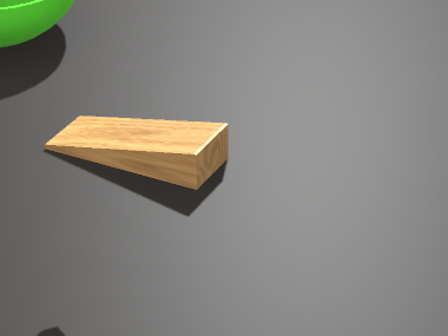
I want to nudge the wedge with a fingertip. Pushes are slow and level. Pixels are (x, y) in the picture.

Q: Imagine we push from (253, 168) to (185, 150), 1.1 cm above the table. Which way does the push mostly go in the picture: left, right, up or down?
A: left

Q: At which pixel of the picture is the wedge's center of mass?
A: (155, 146)

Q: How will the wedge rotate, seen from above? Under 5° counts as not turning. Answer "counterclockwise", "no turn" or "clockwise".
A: no turn
